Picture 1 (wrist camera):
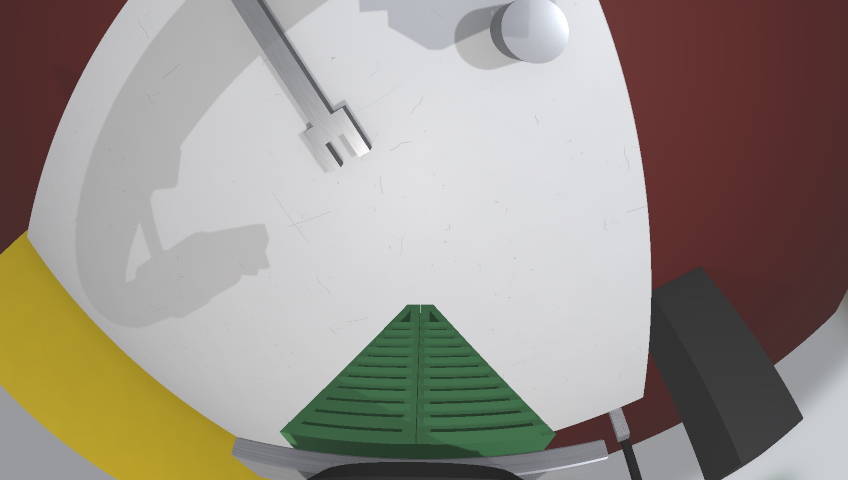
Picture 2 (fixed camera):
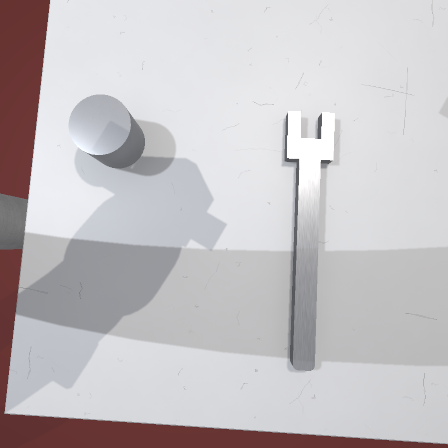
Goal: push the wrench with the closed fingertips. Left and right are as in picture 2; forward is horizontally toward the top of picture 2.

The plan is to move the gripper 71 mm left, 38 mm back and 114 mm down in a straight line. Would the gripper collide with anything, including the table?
No
